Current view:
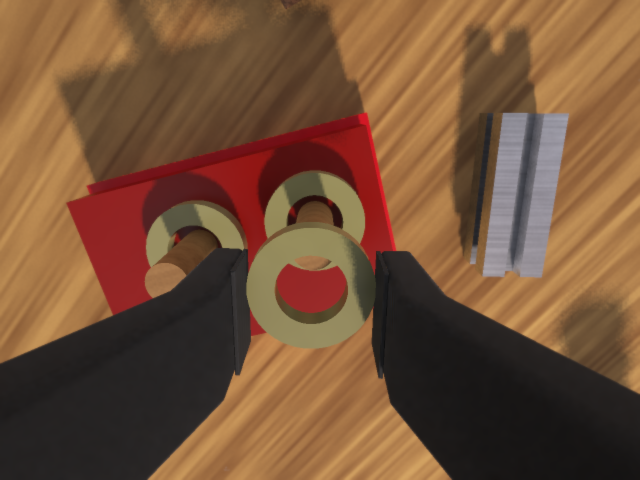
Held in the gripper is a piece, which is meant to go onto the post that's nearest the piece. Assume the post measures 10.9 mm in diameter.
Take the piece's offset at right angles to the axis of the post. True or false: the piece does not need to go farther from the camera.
True
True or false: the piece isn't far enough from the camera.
False
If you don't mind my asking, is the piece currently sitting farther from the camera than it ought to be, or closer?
farther
